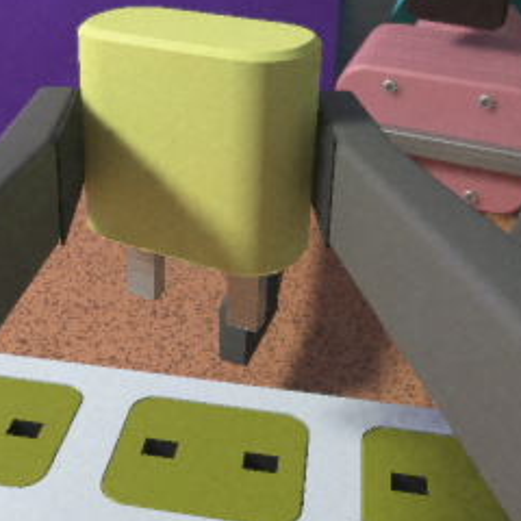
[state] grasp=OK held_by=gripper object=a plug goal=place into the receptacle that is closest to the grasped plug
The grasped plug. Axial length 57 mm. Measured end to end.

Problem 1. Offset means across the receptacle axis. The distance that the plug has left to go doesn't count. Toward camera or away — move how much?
2.3 mm away from the camera.
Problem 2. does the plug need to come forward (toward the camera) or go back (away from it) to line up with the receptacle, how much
back, 2.3 mm
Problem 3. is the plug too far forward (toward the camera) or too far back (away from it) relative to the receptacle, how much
too far forward, 2.3 mm
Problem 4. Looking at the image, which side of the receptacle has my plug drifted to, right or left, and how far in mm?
Left, 3.6 mm
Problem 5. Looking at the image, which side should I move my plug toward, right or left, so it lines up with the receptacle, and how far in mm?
Right, 3.6 mm
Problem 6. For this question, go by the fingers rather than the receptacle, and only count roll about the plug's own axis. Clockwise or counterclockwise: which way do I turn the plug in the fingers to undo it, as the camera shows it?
counterclockwise
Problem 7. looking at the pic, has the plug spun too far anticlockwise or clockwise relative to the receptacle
clockwise
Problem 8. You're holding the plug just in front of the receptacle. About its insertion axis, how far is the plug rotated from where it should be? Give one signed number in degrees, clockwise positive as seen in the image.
+17°
